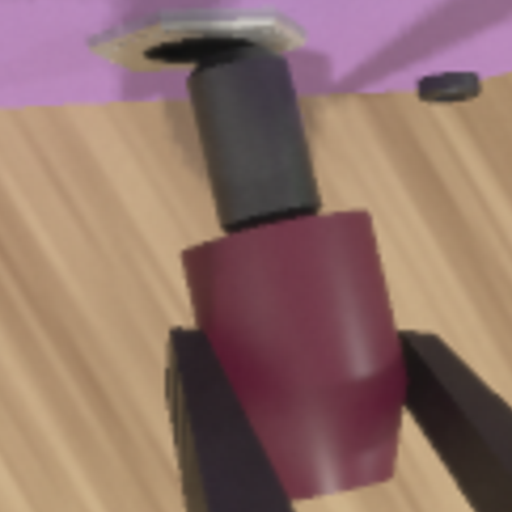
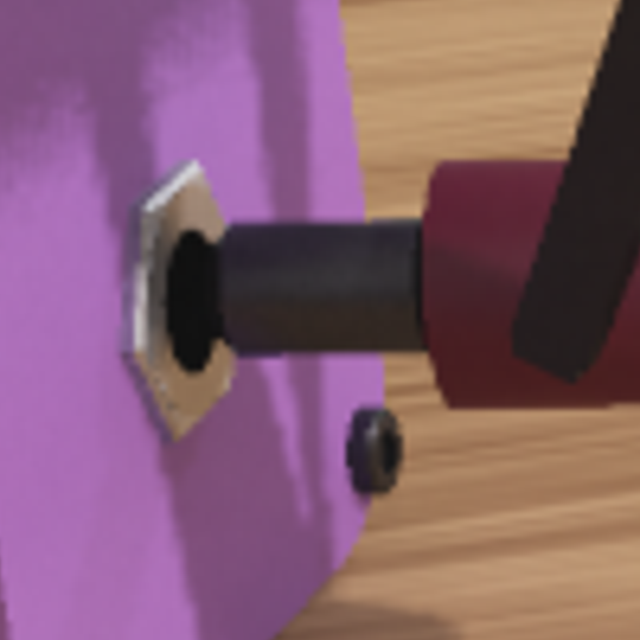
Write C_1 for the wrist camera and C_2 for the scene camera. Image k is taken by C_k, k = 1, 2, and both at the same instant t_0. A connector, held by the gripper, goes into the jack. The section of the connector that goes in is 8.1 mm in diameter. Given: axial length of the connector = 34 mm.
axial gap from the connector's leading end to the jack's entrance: 0.6 mm
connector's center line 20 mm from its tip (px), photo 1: [292, 309]
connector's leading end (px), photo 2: [216, 289]

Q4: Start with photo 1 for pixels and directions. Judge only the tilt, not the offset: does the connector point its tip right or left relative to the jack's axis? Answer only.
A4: left

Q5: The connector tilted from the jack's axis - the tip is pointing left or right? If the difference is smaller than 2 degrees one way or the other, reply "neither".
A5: left
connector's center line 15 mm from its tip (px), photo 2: [465, 285]
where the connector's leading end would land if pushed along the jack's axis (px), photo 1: [232, 48]

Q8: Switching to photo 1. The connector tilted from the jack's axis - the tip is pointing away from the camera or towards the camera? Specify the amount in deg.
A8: 2 degrees towards

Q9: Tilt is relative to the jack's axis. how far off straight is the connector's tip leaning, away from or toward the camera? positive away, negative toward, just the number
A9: -2°
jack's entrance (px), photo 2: [192, 301]
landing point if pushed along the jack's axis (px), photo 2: [208, 289]
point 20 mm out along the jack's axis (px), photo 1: [222, 308]

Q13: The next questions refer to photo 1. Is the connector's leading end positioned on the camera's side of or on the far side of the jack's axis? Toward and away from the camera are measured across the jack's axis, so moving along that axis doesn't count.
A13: far side
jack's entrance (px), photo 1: [199, 49]
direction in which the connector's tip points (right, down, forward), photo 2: [-1.00, 0.02, 0.02]
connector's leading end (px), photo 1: [232, 55]

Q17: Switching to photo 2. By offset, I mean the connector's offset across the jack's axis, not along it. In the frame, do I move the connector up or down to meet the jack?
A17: down
